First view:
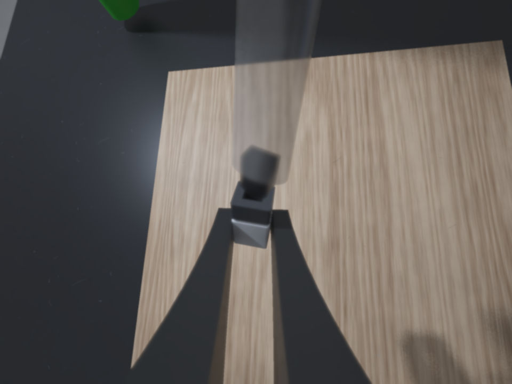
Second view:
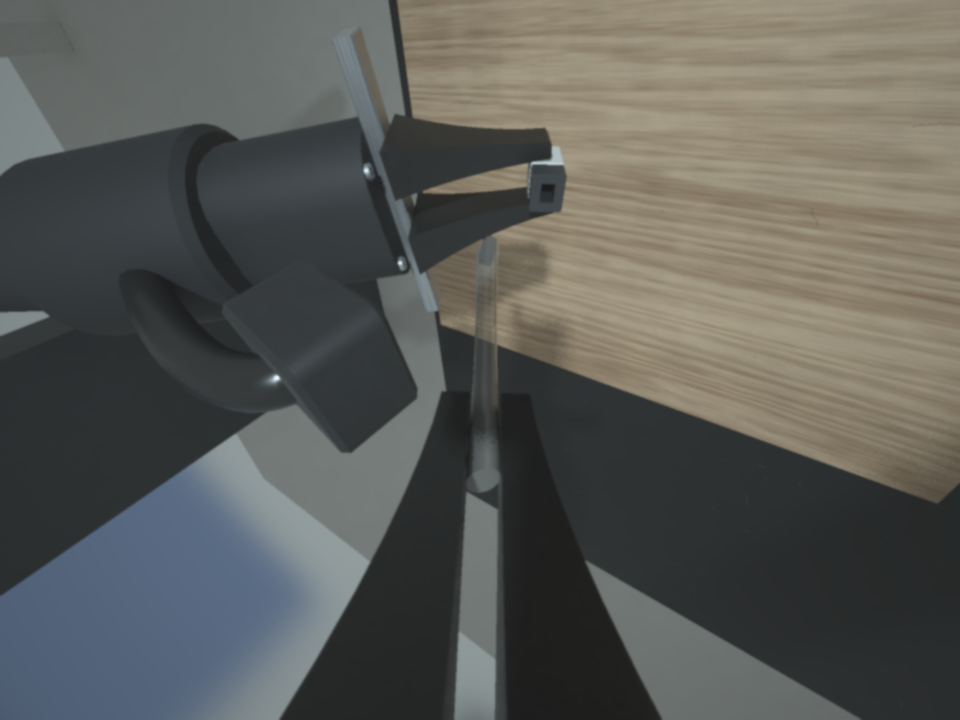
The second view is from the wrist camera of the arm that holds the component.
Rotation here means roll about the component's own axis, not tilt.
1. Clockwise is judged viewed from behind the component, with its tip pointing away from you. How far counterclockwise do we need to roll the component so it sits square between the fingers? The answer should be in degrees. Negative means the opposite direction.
16.5
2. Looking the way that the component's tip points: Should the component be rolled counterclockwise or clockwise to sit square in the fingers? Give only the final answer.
Counterclockwise
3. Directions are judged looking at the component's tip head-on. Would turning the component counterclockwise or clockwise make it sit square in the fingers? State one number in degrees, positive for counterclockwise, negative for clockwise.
-16.5
